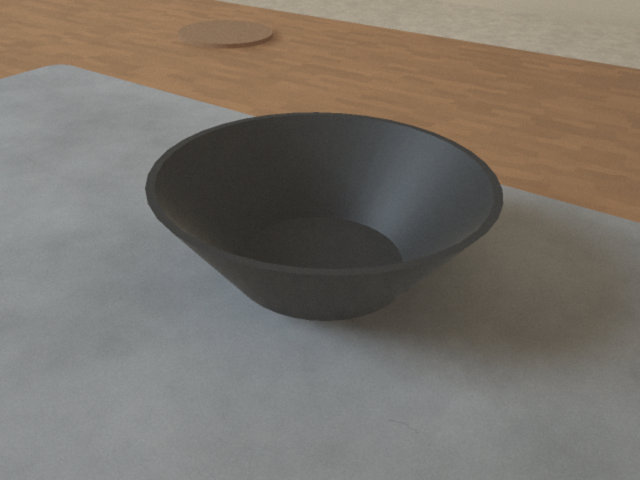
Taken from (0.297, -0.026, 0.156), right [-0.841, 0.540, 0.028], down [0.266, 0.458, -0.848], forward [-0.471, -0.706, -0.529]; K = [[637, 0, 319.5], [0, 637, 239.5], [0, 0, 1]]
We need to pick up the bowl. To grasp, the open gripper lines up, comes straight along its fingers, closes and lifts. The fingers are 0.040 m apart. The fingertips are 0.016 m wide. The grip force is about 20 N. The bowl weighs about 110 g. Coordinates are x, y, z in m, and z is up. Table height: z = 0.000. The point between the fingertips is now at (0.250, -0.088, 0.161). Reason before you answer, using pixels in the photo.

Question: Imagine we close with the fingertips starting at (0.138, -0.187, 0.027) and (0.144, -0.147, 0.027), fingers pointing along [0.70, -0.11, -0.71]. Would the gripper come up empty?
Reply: Open fingertips: (429, 222) and (488, 275)
Their height above the table: 0.027 m
Way in: a finger hits the bowl at (486, 173).
Answer: Yes
